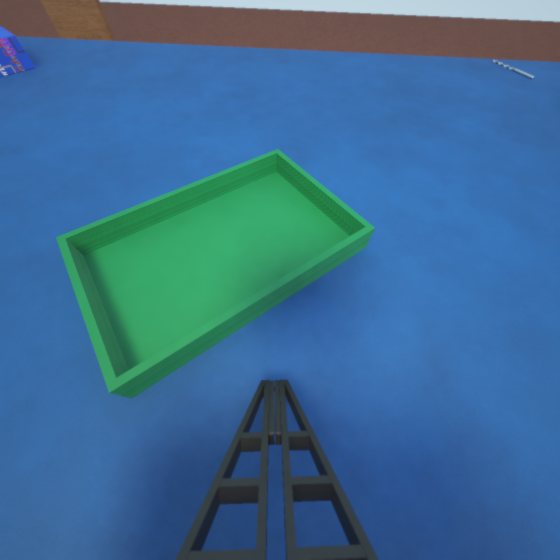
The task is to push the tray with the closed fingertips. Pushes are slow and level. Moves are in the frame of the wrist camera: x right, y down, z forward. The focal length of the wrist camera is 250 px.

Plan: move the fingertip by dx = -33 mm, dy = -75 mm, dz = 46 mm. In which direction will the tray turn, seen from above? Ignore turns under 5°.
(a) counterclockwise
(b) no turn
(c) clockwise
b
